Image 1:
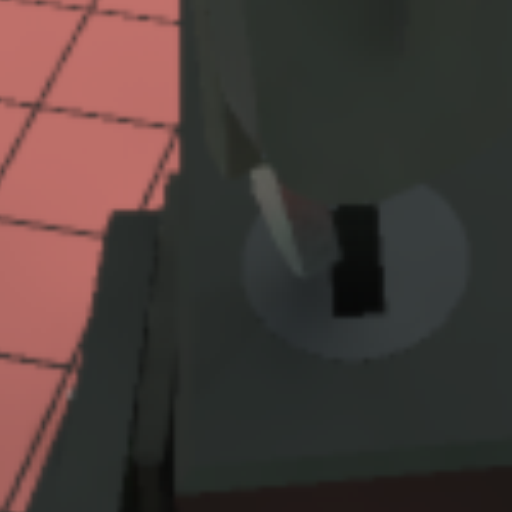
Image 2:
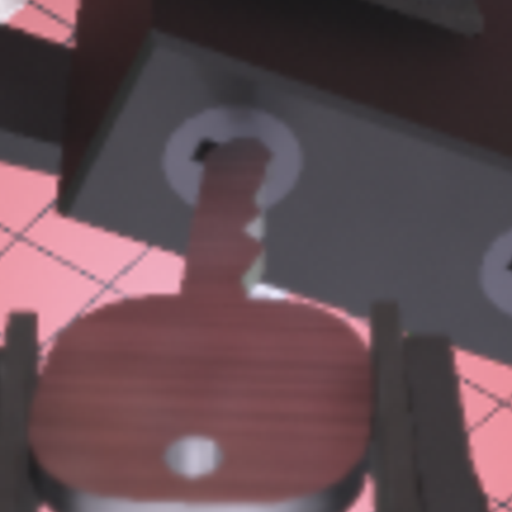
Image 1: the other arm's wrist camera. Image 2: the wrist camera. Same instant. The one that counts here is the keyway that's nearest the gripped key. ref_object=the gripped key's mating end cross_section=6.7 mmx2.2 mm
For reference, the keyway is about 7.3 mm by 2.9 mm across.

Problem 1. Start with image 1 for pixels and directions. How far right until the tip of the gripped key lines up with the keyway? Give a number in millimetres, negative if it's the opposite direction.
+3
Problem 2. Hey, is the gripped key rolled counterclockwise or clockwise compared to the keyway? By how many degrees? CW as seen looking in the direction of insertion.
Counterclockwise, 25°
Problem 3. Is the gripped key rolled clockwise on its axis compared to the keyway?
No
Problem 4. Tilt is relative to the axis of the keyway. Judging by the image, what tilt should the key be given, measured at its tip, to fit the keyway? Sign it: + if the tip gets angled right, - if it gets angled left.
-7°
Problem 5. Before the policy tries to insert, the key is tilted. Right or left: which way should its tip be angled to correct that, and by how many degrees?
Left, 7 degrees
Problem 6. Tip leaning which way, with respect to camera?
Away from the camera.
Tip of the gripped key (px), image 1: (302,247)
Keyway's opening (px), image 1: (356,259)
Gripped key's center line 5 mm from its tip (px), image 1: (289,201)
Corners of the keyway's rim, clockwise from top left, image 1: (327,207), (377,203), (386,314), (333,319)
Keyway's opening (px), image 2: (232,161)
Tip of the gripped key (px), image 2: (246,147)
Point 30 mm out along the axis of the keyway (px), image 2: (234,410)
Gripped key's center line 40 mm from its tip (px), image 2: (201,426)
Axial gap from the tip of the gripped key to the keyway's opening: 1 mm
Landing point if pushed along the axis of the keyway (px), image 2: (246,138)
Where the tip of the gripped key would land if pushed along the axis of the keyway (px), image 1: (303,263)
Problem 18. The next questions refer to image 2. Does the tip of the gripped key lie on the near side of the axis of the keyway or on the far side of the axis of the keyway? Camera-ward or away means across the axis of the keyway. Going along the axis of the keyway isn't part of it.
Near side
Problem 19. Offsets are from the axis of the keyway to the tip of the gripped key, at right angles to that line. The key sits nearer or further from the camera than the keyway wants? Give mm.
Nearer, 3 mm.
